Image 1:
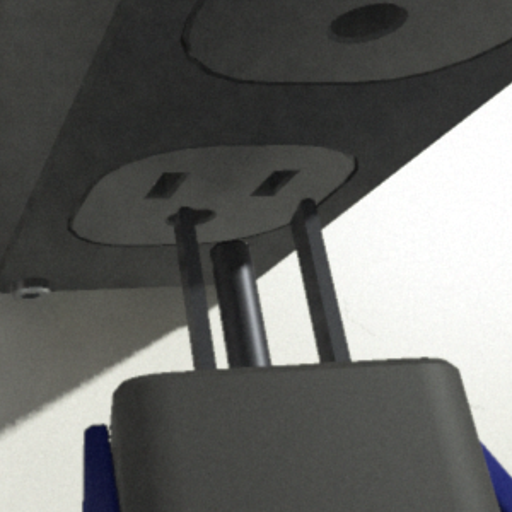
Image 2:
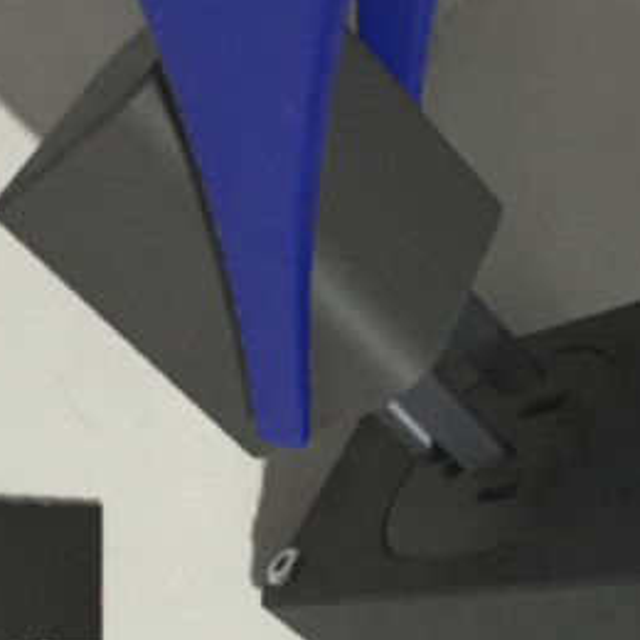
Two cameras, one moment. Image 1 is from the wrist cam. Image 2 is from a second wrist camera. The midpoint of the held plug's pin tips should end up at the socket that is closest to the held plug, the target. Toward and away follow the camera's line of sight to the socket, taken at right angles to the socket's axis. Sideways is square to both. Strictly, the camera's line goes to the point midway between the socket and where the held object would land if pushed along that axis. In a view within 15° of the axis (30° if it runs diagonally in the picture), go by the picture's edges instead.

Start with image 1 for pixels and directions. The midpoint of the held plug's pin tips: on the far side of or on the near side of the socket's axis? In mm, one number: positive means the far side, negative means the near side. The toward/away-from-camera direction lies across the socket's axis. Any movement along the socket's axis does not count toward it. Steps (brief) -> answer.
Image 1: tip at (235, 228), socket at (206, 201)
Image 2: tip at (477, 437), socket at (491, 452)
Let g be the gap along the axis, d the offset away from image 1's camera, and s the offset to the right in image 1
s ≈ 2.7 mm
In image 1 it looks 3.4 mm out along the axis: 0.95 g + 0.32 d = 3.4
In image 2 it looks -0.2 mm across the axis (down is positive): 0.82 d + 0.57 s = -0.2
Solving: g = 4.3 mm, d = -2.1 mm
Final answer: -2.1

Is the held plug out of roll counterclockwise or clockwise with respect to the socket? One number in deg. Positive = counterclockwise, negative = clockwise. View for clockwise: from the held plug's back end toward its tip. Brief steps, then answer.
Across its tip, its midline runs from (172, 232) to (299, 224)
Matched to the socket, that would run from (174, 227) to (295, 228)
So it's rolled about 13° counterclockwise
Final answer: +13

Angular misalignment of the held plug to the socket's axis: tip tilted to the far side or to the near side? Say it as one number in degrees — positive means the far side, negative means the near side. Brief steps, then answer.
Tip at (235, 228)
20 mm back along its center line: (269, 419)
If it were straight, that would be at (275, 419)
The difference has a component of 0.8 px to the near side
At about 1.22 px/mm, that's 0.8 / 1.22 = 0.7 mm
Its back end leans asin(0.7 / 20) = 2° that way, so its tip points to the far side
Final answer: +2
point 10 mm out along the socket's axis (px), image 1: (222, 286)
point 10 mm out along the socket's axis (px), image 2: (435, 400)
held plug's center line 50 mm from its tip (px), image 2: (169, 118)
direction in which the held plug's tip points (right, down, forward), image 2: [0.67, 0.62, 0.40]
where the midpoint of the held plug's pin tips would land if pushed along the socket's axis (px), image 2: (501, 460)
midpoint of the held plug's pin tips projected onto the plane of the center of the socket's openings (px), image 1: (227, 191)

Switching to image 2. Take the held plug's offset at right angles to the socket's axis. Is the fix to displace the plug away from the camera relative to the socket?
Yes

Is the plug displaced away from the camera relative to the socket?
No
